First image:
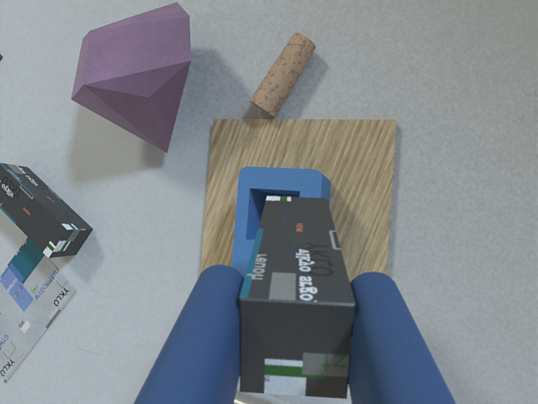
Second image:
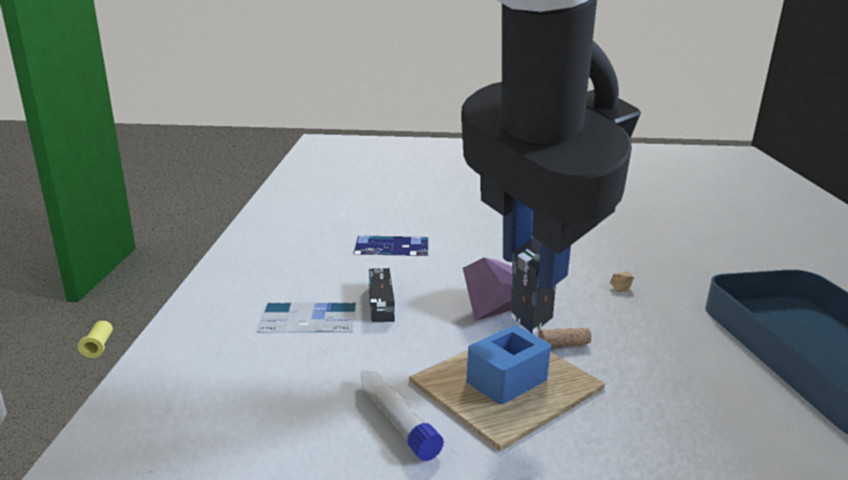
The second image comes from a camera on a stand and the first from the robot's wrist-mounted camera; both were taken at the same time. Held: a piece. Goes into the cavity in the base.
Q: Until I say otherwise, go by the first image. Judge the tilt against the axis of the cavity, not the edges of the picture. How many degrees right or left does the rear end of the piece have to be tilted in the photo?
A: 12° left.
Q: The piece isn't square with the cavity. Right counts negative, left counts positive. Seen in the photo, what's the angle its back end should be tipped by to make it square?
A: 12°
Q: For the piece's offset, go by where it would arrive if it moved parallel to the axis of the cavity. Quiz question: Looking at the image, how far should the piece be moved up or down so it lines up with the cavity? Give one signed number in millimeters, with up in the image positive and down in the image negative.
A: +4.1 mm
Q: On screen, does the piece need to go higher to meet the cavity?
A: Yes
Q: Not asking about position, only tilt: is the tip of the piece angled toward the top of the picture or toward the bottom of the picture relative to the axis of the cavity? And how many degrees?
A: up, 20°
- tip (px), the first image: (295, 224)
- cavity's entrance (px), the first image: (272, 215)
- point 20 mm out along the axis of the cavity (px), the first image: (259, 214)
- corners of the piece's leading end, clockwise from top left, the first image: (267, 195), (326, 197), (323, 253), (266, 250)
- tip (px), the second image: (532, 317)
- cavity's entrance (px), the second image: (512, 343)
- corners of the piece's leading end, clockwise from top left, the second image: (511, 317), (531, 301), (553, 318), (532, 334)
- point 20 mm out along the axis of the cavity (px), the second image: (514, 321)
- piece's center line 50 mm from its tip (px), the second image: (534, 273)
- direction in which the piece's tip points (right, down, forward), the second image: [0.09, 0.70, 0.71]
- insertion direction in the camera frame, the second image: [-0.02, 0.92, 0.39]
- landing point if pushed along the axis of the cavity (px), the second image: (528, 354)
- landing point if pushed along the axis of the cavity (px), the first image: (311, 224)
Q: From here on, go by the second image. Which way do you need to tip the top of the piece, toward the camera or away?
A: away
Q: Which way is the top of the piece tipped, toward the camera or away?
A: toward
